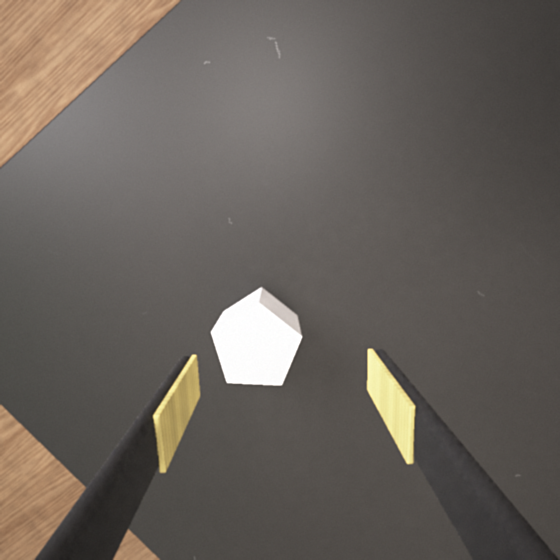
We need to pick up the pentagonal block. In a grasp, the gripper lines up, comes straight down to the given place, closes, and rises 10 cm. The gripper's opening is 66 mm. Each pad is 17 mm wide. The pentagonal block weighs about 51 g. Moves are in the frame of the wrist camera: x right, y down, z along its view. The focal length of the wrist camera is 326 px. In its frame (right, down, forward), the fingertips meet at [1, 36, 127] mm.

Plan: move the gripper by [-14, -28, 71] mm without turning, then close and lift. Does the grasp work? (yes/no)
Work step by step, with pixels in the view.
Open fingertips: [204, 294] and [312, 290]
Their height above the table: 6 mm
Way in: clear.
The fingers overlap it by 34 mm from their tips.
They meet a corner or a slope.
That's too steep for friction to hold.
Answer: no

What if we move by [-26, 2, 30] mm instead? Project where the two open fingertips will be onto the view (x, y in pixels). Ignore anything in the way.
[160, 361] and [297, 356]

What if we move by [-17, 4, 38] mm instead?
[183, 362] and [314, 357]

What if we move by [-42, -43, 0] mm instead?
[92, 265] and [261, 259]

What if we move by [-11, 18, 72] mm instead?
[210, 370] and [318, 366]

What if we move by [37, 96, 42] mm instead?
[289, 536] and [416, 531]

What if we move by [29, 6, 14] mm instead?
[273, 380] and [425, 375]

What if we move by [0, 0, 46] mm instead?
[220, 350] and [344, 345]
